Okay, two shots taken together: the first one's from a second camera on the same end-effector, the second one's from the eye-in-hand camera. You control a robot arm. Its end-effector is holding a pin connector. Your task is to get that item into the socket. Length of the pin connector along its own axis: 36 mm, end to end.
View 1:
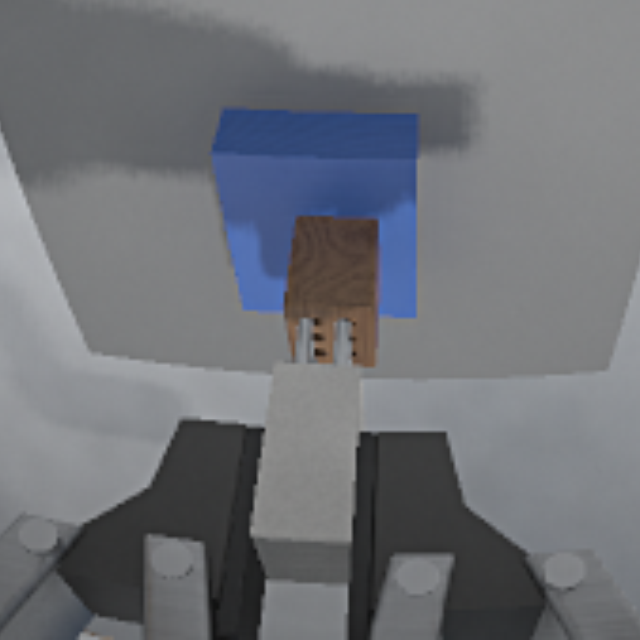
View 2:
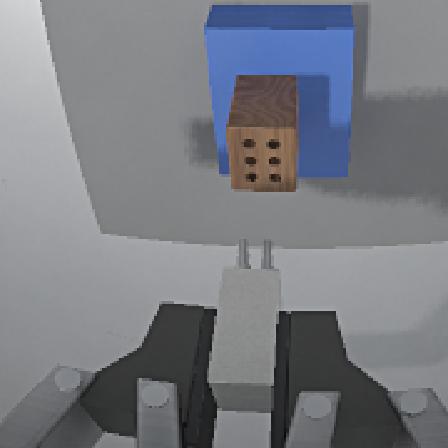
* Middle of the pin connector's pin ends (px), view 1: (326, 343)
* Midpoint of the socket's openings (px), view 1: (331, 339)
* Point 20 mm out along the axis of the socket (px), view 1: (322, 441)
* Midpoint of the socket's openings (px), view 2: (262, 162)
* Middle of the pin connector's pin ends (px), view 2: (257, 254)
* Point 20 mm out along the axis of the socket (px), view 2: (255, 231)
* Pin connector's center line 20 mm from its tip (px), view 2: (249, 331)
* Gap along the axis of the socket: 12 mm
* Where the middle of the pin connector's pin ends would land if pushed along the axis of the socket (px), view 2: (260, 215)
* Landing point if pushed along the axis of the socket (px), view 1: (332, 278)

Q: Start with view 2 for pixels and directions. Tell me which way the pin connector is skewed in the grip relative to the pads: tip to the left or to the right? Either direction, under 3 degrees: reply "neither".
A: neither

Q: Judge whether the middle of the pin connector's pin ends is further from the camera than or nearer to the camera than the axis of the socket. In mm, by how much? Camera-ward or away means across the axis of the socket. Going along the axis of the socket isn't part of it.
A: 18 mm further

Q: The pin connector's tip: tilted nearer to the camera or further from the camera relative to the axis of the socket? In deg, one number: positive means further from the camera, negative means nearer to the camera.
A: -3
